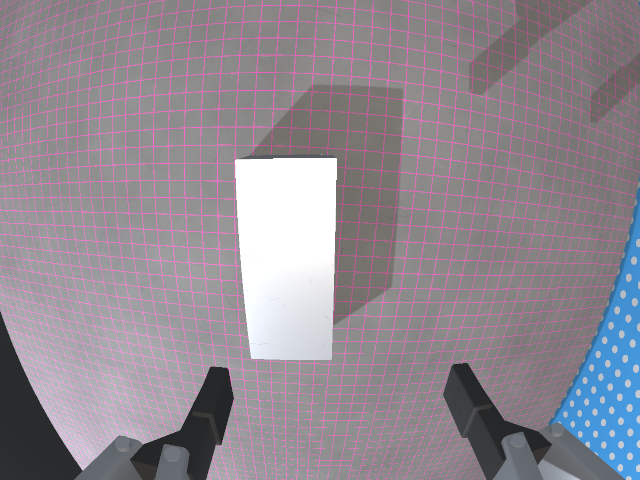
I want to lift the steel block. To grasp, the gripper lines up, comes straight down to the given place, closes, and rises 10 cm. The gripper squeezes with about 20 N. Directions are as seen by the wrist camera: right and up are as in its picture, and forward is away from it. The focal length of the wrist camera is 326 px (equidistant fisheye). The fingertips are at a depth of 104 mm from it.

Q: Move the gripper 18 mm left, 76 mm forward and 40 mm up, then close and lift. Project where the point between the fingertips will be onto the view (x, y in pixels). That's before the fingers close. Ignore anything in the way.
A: [301, 258]

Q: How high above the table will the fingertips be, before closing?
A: 18 mm

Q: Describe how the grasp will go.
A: It's held firmly, and lifts cleanly.
